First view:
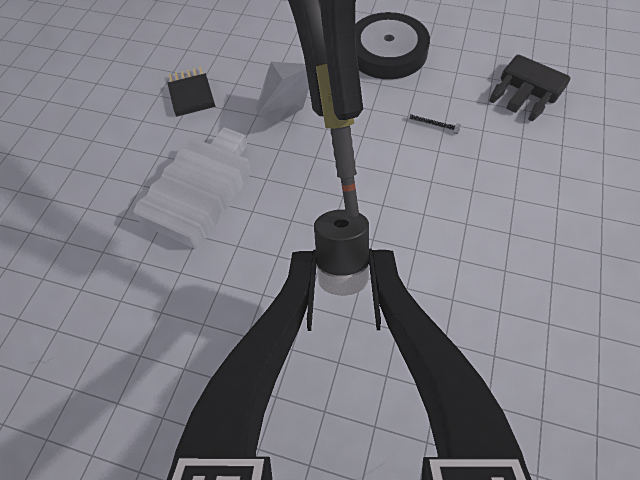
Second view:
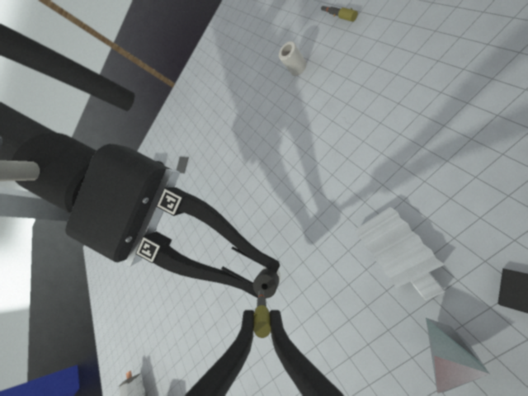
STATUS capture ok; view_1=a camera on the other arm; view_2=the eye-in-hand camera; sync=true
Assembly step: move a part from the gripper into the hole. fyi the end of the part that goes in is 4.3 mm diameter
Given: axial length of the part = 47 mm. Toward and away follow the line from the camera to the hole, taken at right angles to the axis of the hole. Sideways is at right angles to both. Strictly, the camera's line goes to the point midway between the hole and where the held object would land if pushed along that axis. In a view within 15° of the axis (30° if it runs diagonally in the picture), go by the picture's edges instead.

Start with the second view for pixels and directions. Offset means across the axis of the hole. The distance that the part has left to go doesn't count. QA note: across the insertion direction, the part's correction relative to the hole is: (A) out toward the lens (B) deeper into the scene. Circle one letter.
A

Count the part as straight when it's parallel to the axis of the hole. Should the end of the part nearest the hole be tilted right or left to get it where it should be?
right
